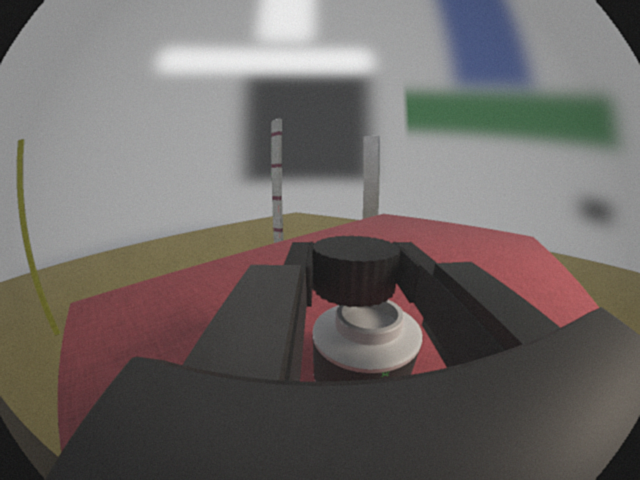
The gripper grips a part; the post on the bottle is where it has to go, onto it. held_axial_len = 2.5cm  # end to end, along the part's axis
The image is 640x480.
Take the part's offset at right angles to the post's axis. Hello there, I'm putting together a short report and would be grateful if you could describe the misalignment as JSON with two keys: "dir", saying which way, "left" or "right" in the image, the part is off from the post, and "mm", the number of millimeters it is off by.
{"dir": "left", "mm": 12}
